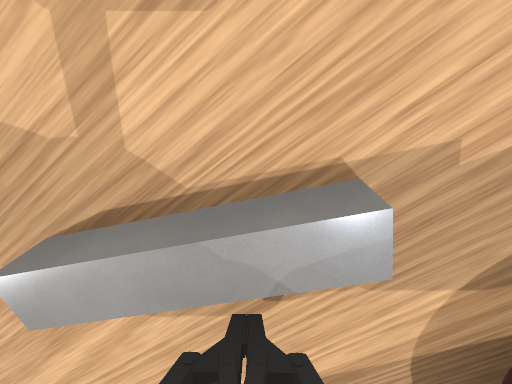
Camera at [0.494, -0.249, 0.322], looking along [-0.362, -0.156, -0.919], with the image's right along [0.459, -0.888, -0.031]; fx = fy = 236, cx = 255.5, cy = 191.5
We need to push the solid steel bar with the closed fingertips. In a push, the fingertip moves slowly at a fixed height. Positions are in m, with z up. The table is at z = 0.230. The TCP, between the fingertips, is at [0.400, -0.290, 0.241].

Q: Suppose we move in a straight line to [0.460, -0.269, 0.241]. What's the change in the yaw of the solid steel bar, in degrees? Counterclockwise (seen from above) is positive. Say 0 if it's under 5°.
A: 27
